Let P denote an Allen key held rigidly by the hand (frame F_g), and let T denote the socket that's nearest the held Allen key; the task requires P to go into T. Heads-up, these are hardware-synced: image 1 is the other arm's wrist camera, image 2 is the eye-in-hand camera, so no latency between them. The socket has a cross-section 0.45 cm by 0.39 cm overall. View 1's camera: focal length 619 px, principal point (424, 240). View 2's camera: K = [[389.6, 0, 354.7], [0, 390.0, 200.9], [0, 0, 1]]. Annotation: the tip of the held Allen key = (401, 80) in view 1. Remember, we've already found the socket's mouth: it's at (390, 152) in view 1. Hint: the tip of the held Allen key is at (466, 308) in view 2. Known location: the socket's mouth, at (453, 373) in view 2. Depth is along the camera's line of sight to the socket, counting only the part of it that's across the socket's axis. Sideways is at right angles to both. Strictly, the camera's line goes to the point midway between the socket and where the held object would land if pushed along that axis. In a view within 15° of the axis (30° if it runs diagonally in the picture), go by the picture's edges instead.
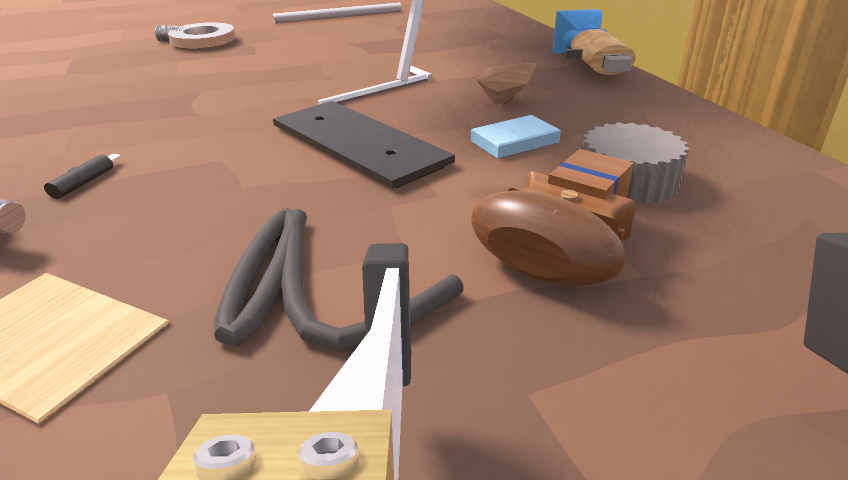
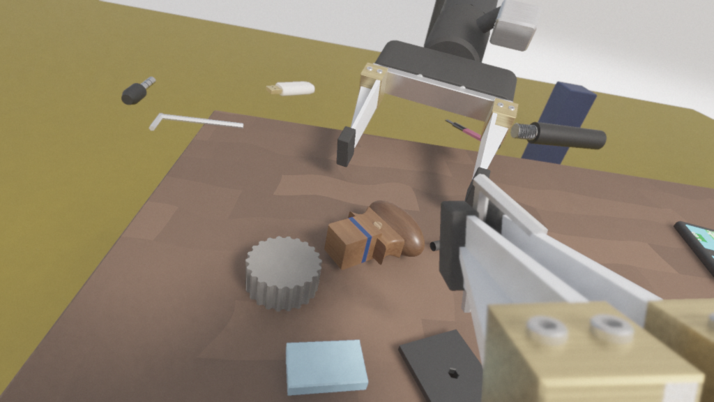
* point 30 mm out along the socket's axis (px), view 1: (387, 75)
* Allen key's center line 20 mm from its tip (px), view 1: (414, 20)
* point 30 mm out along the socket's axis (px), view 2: (478, 327)
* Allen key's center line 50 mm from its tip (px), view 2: (478, 219)
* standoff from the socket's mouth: 30.3 mm
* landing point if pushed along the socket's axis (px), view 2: (443, 355)
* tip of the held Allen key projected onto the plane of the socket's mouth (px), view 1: (404, 159)
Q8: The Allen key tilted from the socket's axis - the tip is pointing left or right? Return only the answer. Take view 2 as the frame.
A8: right
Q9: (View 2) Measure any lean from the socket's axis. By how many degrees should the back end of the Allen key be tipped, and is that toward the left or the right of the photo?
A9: 9.3°, toward the right.
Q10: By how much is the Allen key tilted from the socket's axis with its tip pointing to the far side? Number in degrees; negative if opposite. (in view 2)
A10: 16.4
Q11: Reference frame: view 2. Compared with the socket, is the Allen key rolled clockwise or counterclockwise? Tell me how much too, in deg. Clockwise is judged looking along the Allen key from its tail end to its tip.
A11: Unclear from this view: probably between 8.0 degrees clockwise and 22.0 degrees counterclockwise. I'd look again from closer, or from another side.
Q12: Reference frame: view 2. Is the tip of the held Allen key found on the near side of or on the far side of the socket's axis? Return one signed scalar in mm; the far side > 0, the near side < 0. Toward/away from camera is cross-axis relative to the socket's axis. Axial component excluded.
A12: 5.3
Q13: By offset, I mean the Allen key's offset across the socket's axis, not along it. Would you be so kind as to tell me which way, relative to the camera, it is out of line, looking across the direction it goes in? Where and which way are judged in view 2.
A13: Away from the camera
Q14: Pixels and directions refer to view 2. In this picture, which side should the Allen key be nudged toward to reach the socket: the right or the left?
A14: It should be nudged toward the right.
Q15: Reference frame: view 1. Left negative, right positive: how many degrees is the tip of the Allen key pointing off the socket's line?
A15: -13.9°
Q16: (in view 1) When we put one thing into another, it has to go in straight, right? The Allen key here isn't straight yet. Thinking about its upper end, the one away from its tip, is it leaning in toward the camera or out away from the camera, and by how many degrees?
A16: Out away from the camera, 12.9 degrees.
